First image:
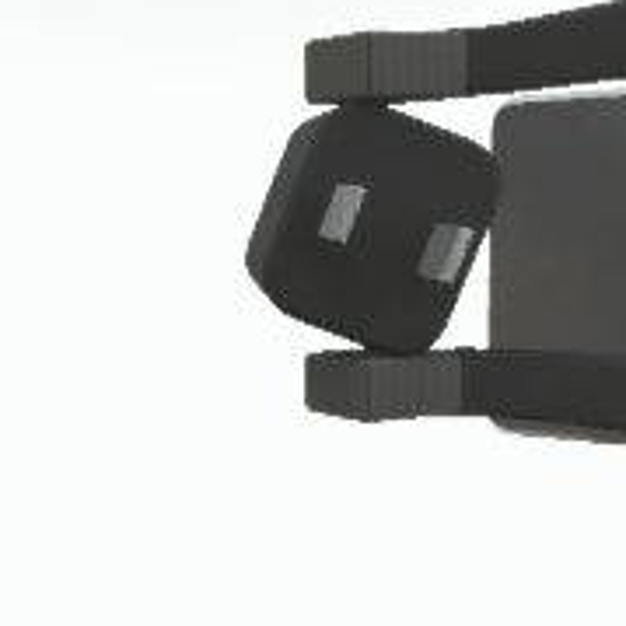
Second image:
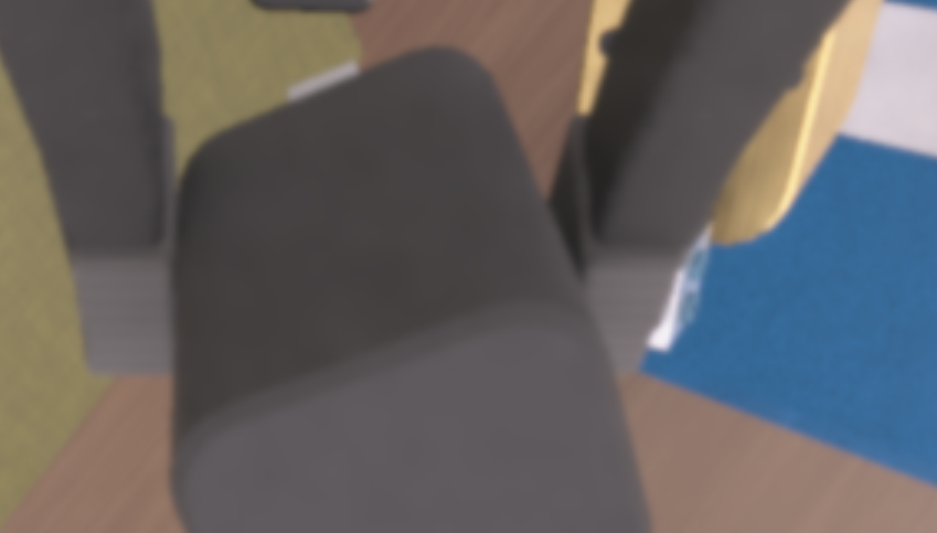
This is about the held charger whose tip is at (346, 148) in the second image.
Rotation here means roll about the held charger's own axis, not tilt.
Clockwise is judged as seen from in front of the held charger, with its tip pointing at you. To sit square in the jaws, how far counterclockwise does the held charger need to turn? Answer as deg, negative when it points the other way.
22

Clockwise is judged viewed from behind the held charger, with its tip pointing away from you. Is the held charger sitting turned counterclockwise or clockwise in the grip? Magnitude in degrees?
22° counterclockwise
